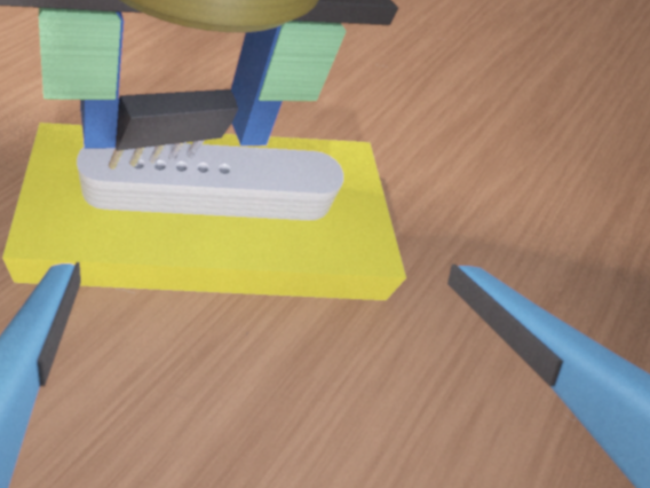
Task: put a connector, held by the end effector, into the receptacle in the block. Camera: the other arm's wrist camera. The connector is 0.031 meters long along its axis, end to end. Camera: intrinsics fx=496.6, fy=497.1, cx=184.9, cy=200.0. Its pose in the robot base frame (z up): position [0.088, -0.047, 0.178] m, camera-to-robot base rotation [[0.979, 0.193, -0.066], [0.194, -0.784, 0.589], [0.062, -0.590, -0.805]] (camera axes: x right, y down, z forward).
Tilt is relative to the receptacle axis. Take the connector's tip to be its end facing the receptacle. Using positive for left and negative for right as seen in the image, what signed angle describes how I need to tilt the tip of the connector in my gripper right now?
-18°

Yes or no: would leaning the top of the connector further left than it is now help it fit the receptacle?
yes

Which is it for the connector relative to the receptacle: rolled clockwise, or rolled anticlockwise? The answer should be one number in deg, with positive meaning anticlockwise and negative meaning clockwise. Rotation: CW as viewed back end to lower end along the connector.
27

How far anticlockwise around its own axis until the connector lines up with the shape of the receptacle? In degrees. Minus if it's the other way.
-27

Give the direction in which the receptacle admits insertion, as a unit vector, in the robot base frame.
[0.00, 0.00, -1.00]

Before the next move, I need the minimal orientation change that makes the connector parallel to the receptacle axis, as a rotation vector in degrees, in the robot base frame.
[2, -18, 0]

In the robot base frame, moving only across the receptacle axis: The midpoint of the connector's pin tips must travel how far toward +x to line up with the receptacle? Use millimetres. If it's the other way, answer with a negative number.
10.0

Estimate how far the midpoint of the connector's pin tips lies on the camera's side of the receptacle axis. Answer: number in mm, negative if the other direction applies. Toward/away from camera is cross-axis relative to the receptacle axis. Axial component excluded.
2.0

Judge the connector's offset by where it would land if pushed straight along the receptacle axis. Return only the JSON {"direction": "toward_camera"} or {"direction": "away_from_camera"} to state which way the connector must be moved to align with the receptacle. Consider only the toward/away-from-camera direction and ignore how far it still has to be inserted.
{"direction": "away_from_camera"}

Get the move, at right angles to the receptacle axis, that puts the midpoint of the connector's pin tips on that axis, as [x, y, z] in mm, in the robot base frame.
[10.0, 3.8, 0.0]

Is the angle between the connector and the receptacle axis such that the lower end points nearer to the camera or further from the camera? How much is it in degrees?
1 degree further

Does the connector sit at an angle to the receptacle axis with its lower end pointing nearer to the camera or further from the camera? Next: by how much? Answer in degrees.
1 degree further

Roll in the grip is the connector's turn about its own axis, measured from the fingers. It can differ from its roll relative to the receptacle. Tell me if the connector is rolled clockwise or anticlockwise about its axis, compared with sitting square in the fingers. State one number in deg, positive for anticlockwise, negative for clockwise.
15

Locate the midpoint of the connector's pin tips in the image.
(153, 160)

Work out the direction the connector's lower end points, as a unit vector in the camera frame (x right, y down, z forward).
[-0.37, 0.53, 0.76]

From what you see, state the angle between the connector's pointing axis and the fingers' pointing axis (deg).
15

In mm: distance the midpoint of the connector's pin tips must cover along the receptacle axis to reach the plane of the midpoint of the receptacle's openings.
5.0 mm

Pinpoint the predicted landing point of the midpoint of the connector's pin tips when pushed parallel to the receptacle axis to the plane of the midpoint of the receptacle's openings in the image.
(152, 169)
